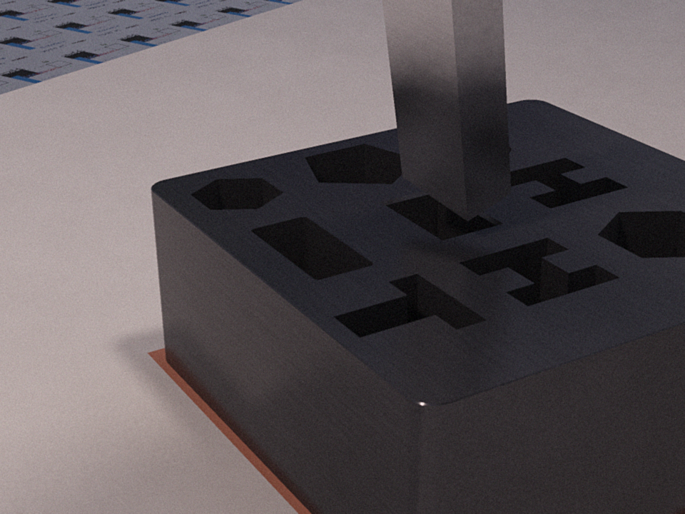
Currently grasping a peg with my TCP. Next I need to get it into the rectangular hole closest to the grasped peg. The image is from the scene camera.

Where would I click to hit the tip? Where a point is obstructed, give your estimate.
(456, 188)

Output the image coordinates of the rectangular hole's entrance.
(440, 212)

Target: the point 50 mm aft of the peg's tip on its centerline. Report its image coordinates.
(444, 41)

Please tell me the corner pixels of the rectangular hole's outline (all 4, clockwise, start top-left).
(384, 202), (438, 189), (498, 223), (443, 238)

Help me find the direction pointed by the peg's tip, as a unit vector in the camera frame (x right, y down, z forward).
[0.12, 0.73, 0.67]

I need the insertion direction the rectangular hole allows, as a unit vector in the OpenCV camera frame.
[0.02, 0.90, 0.43]

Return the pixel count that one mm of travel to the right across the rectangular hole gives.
3.4

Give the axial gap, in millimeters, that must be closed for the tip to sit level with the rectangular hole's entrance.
9.7 mm

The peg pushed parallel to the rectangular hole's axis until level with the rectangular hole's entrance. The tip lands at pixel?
(455, 219)

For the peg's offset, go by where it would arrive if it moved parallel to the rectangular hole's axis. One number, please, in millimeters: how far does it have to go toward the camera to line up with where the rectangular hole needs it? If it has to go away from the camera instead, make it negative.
-4.8 mm

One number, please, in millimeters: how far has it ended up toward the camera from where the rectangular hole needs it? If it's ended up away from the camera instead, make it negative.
+4.8 mm

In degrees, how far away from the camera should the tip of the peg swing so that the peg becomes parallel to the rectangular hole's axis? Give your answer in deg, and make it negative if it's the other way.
-17.4

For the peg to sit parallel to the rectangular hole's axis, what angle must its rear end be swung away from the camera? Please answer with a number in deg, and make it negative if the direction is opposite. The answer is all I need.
17.4

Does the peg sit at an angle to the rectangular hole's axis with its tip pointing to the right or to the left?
right

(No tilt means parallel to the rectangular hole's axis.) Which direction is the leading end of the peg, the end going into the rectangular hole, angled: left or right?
right

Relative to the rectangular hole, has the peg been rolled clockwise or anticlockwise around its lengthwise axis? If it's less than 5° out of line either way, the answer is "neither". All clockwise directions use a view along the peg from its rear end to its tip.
anticlockwise

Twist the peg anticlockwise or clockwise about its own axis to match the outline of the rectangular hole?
clockwise
